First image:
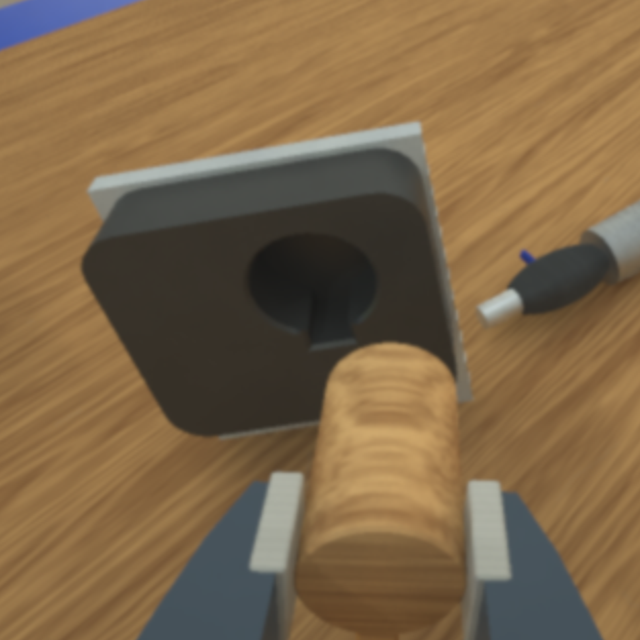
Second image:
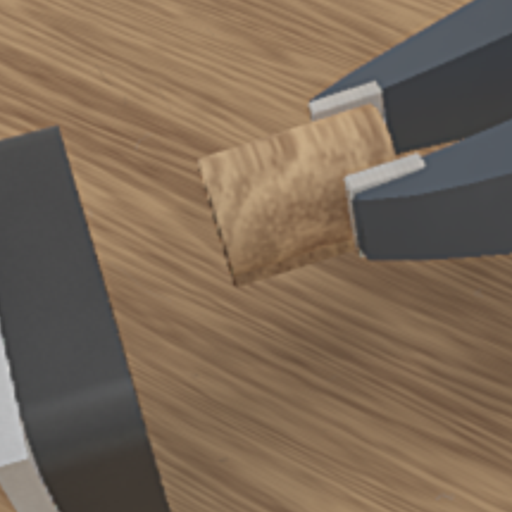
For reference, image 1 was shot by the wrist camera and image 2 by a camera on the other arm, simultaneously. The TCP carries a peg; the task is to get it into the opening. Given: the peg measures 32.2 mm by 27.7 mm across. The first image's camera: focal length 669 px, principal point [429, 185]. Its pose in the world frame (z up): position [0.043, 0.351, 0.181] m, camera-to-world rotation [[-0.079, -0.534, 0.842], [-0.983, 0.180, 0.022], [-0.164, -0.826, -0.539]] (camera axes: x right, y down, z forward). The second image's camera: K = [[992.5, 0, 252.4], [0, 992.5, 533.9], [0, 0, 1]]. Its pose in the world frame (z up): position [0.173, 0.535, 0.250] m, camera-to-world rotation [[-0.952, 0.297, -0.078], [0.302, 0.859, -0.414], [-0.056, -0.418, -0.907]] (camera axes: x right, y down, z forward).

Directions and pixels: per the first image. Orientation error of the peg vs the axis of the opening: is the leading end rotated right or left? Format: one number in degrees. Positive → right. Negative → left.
3.3
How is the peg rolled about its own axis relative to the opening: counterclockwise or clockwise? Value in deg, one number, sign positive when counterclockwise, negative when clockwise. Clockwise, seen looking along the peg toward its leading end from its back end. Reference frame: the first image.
-13.6
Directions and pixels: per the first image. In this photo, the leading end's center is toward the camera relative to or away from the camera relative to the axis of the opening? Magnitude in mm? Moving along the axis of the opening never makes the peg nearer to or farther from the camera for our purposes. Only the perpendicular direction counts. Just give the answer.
3.0 mm away
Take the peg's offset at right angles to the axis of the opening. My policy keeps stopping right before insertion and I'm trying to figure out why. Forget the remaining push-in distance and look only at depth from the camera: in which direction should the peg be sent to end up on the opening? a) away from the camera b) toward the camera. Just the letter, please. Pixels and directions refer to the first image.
b
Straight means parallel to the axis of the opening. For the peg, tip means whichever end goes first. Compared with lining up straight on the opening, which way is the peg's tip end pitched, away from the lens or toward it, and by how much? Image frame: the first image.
Away from the lens, 5.4°
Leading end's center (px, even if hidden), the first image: [391, 392]
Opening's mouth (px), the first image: [312, 287]
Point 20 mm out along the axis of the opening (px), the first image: [304, 347]
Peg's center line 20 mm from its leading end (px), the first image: [387, 469]
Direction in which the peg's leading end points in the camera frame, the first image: [-0.01, -0.45, 0.89]
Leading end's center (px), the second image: [214, 219]
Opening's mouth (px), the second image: [105, 286]
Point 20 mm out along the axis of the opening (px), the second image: [192, 263]
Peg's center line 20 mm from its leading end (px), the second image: [295, 193]
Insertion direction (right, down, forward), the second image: [-0.96, 0.28, -0.07]
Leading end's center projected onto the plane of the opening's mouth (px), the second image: [95, 250]
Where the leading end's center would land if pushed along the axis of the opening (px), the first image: [390, 300]
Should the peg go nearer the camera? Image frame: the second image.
Yes
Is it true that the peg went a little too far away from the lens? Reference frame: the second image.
Yes
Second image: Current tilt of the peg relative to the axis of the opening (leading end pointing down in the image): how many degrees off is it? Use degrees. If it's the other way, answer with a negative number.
2.8
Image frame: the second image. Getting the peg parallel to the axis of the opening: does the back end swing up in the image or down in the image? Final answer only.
Down
